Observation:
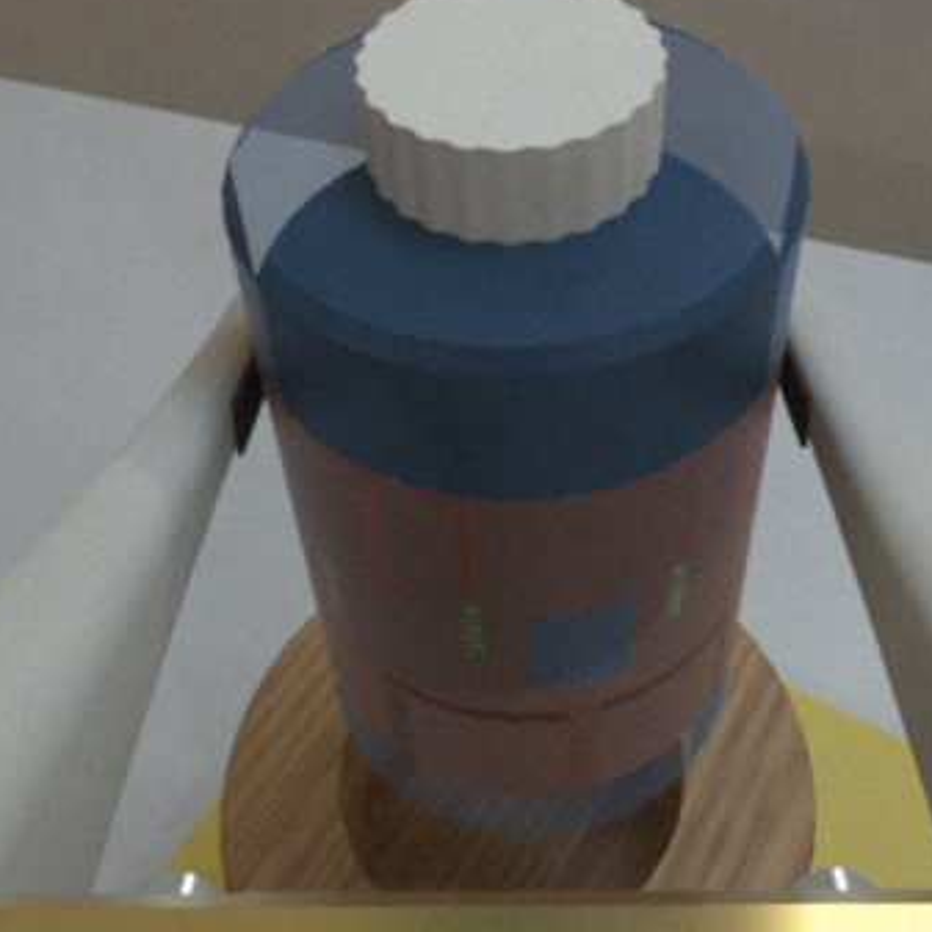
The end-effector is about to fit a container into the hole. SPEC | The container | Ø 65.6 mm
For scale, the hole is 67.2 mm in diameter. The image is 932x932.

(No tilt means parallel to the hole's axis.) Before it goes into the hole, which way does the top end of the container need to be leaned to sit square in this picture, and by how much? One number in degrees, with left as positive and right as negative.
2°
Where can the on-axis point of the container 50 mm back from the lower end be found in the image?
[524, 459]
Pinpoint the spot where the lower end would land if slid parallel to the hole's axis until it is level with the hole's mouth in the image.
[542, 774]
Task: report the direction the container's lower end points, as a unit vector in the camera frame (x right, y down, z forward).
[0.03, 0.73, 0.68]
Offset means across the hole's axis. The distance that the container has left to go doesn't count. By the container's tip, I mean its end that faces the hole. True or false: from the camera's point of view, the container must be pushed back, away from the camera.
True
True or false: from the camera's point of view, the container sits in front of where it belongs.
True
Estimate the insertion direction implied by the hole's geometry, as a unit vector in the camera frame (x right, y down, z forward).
[0.07, 0.74, 0.67]
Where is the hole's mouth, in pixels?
[510, 764]
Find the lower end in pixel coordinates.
[530, 645]
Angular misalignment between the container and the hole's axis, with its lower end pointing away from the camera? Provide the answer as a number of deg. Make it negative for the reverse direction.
1
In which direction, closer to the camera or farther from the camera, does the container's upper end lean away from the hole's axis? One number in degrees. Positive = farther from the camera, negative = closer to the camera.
-1
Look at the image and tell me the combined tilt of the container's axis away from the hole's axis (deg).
2°
